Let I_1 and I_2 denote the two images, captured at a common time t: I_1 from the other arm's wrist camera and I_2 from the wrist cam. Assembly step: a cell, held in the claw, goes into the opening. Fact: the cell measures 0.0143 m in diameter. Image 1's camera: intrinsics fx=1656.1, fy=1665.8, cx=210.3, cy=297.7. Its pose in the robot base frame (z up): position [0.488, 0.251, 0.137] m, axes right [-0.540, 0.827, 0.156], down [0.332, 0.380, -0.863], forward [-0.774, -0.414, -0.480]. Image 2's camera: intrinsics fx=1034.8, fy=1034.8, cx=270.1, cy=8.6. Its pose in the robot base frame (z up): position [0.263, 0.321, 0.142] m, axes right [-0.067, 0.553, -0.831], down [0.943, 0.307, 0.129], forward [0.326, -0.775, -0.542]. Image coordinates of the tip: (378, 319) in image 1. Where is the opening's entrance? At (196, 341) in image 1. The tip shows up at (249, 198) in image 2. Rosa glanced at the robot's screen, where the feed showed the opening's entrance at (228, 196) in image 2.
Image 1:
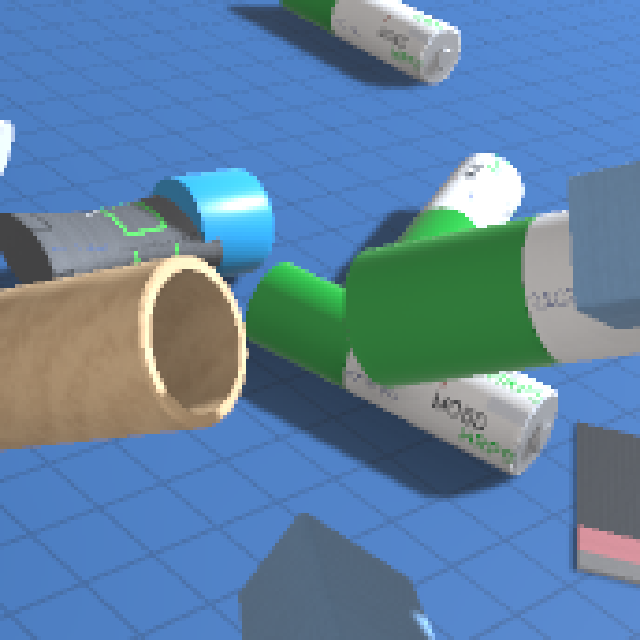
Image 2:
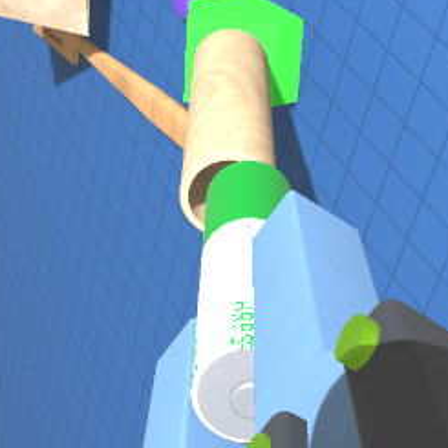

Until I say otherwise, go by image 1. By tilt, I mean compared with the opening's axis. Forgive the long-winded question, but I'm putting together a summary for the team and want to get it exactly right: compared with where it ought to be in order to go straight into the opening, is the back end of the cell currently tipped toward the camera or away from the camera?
Away
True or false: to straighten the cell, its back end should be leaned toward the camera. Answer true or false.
true
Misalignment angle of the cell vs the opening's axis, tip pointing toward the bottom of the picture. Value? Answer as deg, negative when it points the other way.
1
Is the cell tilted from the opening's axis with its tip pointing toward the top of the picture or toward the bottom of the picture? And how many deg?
down, 1 degree
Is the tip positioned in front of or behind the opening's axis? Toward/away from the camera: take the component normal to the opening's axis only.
behind
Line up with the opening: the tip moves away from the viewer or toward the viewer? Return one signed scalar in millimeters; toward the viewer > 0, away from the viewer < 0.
9
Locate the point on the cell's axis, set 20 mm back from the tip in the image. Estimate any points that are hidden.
(559, 288)
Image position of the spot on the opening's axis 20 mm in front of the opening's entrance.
(358, 316)
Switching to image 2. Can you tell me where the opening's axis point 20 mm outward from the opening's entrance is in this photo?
(227, 257)
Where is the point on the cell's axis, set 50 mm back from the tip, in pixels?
(250, 395)
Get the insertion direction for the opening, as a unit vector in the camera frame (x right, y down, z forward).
[-0.03, -0.33, 0.94]
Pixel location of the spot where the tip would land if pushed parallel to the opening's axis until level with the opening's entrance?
(248, 153)
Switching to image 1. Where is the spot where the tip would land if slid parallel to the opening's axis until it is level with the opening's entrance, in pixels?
(250, 338)
